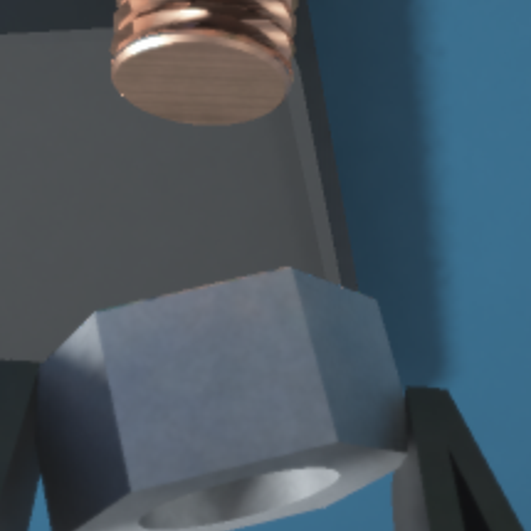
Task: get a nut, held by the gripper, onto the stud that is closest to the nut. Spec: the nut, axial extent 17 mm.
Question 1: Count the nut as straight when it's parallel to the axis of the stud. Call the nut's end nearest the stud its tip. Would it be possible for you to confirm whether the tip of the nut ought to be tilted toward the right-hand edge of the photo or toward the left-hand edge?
It ought to be tilted toward the right-hand edge.

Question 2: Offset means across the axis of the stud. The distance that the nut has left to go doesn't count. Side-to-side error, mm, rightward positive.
2 mm

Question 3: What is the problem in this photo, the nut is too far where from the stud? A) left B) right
B

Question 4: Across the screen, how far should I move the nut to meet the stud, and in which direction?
2 mm to the left

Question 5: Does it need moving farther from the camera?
No.
